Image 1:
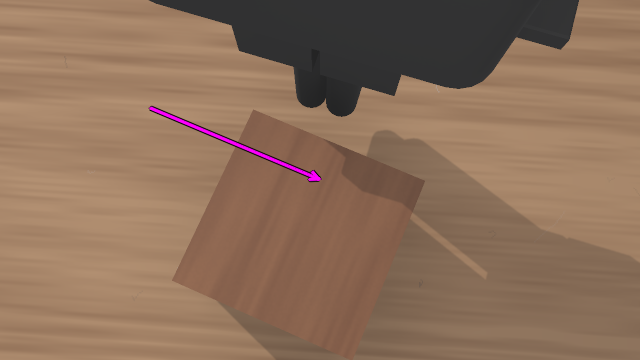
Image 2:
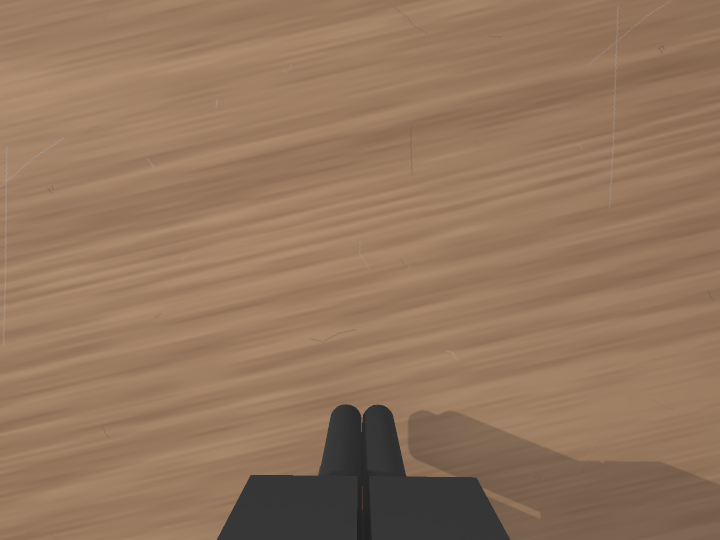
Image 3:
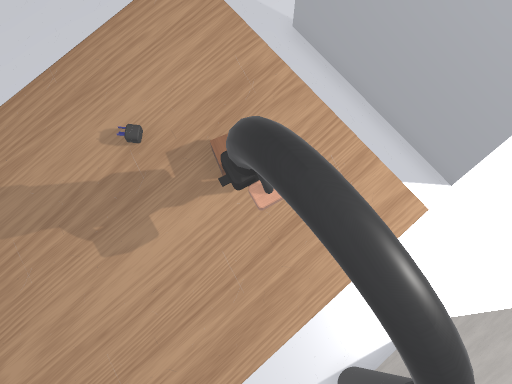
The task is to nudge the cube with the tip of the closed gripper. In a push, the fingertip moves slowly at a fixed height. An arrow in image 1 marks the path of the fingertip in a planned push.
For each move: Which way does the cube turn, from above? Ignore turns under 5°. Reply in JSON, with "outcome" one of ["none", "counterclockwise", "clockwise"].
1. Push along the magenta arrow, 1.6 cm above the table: {"outcome": "clockwise"}
